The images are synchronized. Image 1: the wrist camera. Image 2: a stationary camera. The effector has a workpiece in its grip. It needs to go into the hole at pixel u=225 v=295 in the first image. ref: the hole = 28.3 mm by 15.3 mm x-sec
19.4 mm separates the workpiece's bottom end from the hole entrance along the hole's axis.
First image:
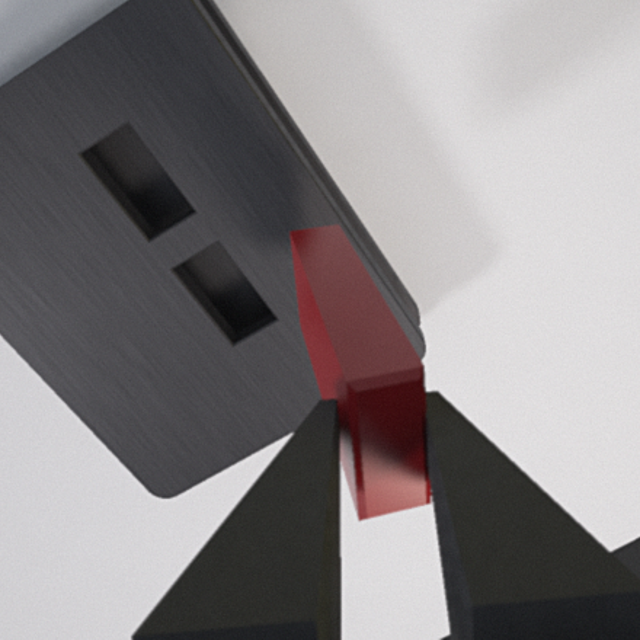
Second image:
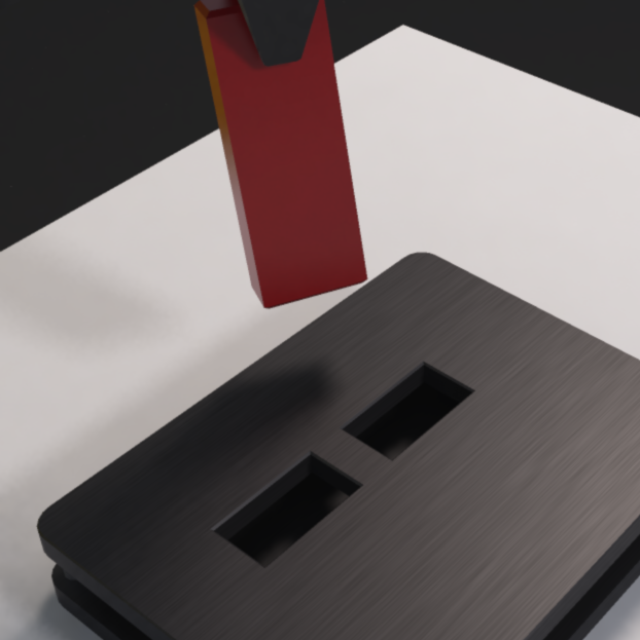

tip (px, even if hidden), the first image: (318,273)
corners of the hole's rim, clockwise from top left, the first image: (172,269), (217,242), (277,319), (232,345)
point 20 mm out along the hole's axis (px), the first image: (211,331)
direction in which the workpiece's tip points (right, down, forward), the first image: [-0.25, -0.28, 0.93]
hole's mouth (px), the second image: (408,408)
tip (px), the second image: (310,287)
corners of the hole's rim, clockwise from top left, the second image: (341,427), (423,363), (472,390), (392,458)
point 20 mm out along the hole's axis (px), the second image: (406,344)
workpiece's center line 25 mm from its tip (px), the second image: (292,190)
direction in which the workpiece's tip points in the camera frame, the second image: [0.08, 0.88, 0.47]
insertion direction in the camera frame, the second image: [-0.04, 0.79, 0.61]
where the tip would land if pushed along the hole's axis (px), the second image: (315,349)
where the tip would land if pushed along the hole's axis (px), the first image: (321,243)
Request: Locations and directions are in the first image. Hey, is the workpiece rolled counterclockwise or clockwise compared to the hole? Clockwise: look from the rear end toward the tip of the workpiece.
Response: clockwise
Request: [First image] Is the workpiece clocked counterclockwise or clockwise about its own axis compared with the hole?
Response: clockwise
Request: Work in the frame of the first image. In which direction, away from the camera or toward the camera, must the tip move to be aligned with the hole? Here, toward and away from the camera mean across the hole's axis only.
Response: away
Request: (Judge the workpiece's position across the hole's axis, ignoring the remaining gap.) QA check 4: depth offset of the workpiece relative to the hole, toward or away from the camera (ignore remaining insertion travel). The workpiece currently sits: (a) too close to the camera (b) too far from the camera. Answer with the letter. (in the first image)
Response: a
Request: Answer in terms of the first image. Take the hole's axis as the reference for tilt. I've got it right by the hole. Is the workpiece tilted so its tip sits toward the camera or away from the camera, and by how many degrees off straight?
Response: Tip away from the camera, 6°
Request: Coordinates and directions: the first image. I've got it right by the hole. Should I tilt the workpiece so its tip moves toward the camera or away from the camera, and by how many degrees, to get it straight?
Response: Tip toward the camera, 6°
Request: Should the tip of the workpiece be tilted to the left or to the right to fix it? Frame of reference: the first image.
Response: The tip should be tilted to the right.
